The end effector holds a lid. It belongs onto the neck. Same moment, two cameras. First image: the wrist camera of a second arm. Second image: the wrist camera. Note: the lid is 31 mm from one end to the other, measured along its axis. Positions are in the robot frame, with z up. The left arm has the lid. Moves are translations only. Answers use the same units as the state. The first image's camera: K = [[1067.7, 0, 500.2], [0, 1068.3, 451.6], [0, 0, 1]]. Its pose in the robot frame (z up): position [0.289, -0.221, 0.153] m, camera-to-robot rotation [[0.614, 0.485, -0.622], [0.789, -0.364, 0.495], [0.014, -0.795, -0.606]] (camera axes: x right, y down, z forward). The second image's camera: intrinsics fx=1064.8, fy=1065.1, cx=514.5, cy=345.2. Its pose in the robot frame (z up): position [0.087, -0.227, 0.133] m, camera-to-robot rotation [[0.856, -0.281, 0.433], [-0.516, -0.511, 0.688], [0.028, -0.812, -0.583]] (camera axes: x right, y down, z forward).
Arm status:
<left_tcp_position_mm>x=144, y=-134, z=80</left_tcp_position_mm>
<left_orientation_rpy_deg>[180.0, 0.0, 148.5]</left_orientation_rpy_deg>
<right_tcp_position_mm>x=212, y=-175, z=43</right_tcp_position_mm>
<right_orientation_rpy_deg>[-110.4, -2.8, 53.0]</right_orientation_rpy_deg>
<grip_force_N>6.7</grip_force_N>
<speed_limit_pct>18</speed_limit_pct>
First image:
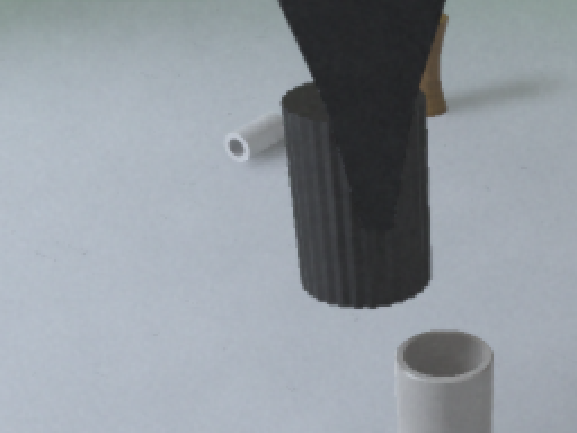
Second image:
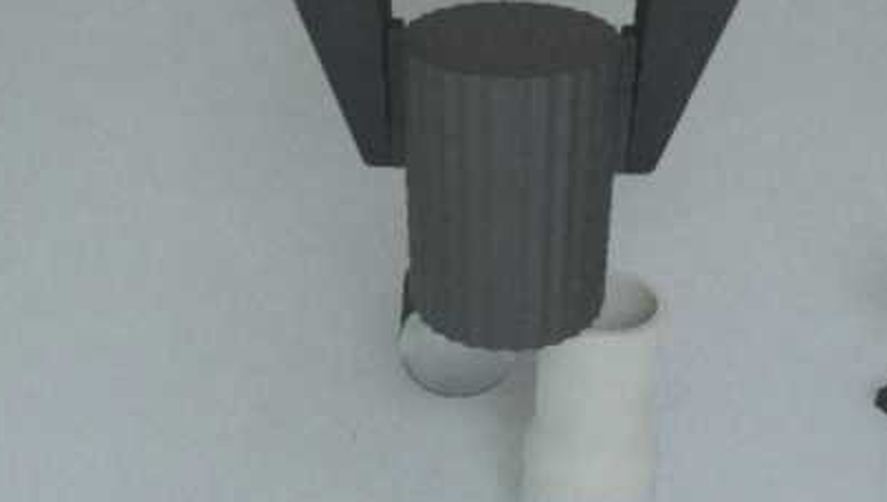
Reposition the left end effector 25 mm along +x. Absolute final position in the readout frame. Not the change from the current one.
x=169, y=-134, z=80

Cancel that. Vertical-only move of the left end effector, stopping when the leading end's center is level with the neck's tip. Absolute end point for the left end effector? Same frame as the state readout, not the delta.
x=144, y=-134, z=72
